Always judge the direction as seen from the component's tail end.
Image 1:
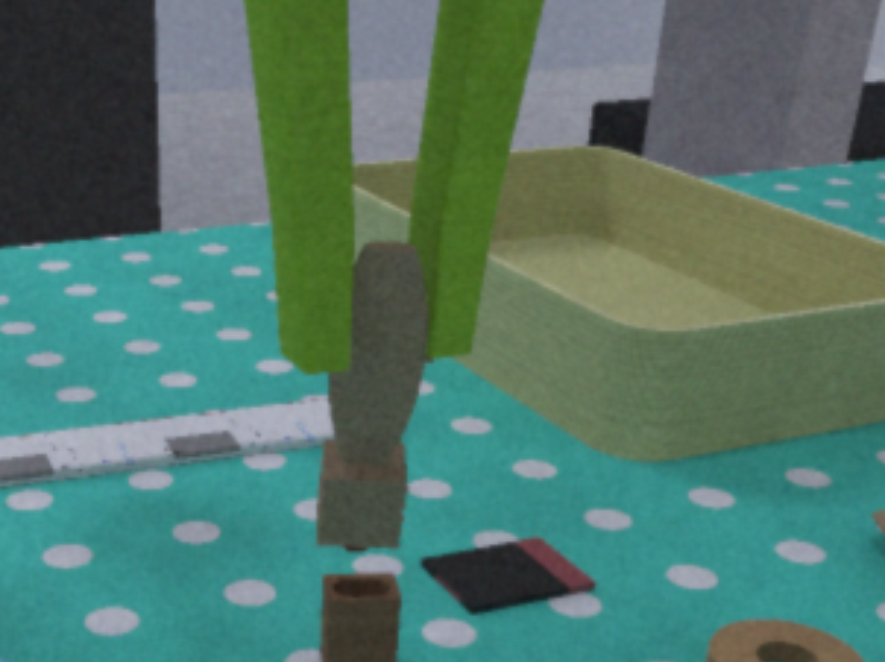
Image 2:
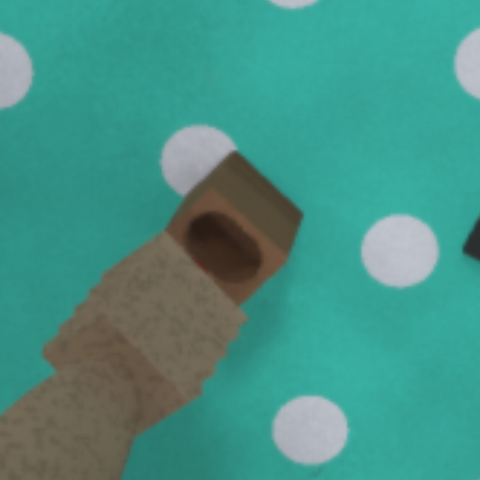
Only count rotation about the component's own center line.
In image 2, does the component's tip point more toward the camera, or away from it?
Away
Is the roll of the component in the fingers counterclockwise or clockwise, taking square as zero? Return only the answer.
Clockwise
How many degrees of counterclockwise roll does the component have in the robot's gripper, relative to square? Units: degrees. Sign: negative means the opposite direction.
-22
